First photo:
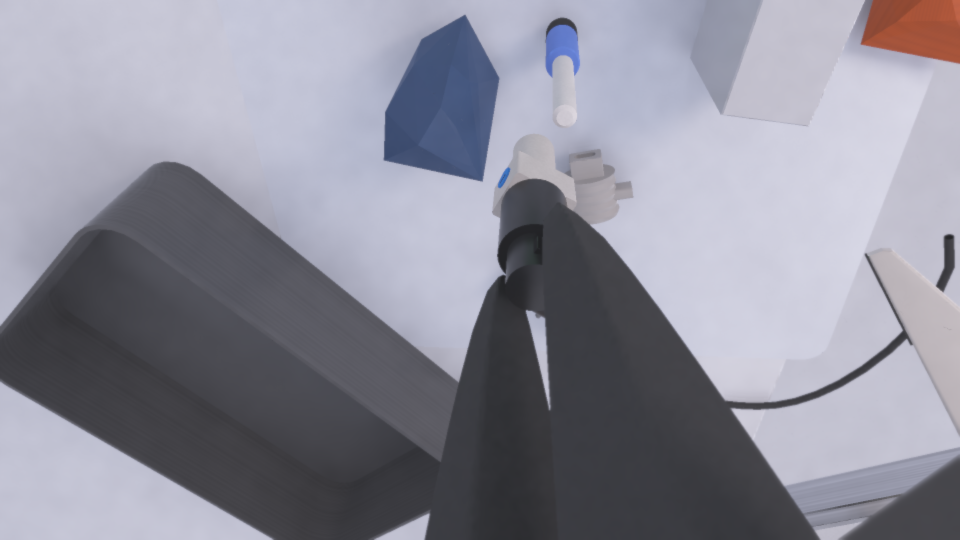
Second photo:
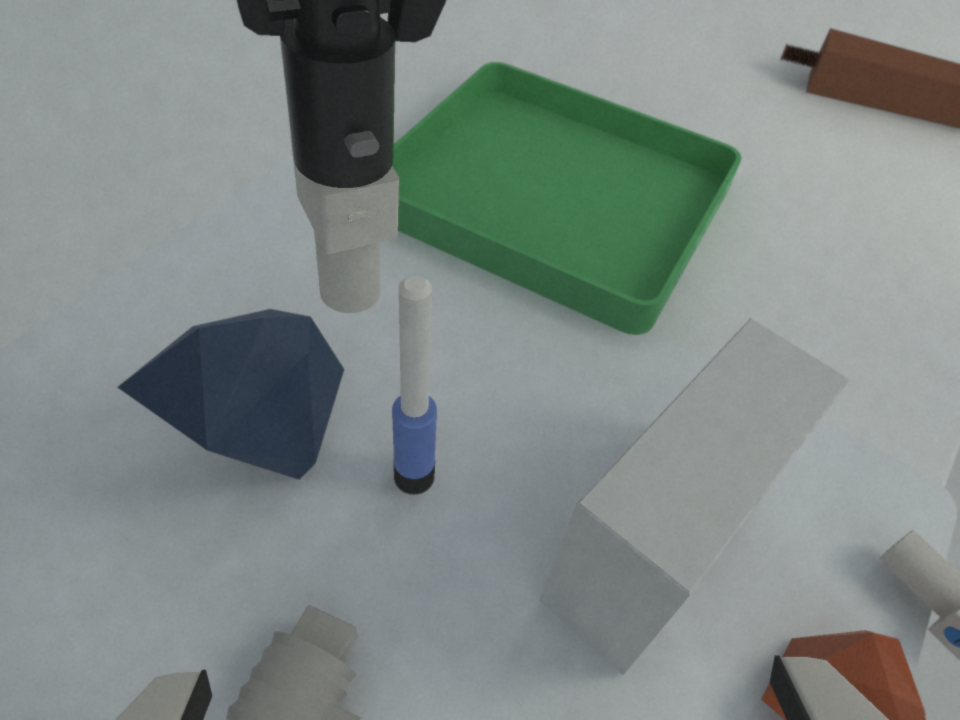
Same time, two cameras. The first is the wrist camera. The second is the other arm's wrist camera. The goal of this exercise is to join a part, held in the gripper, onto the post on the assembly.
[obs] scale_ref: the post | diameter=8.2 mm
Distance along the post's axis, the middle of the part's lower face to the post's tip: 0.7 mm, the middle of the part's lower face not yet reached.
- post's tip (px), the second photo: (415, 284)
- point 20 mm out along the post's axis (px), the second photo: (415, 221)
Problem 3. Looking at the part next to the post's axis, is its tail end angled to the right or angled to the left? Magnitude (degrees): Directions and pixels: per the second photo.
right, 2°
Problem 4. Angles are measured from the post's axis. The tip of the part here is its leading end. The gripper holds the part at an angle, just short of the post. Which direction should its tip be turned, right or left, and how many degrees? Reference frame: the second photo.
Right, 2 degrees
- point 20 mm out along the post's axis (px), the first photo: (565, 144)
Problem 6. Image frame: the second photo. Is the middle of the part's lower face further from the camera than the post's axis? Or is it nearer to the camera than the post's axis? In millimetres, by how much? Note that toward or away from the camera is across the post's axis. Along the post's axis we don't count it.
nearer, 2.6 mm
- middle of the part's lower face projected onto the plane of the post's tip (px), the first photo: (533, 151)
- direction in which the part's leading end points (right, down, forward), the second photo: [-0.11, 0.62, 0.78]
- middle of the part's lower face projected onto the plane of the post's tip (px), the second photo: (350, 294)
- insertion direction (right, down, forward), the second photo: [-0.07, 0.62, 0.78]
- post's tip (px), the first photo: (564, 118)
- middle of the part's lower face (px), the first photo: (533, 152)
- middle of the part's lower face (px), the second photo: (350, 292)
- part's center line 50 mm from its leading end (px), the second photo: (341, 103)
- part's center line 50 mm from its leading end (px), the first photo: (534, 229)
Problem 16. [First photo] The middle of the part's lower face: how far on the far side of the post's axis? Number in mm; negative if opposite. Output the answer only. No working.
12.0
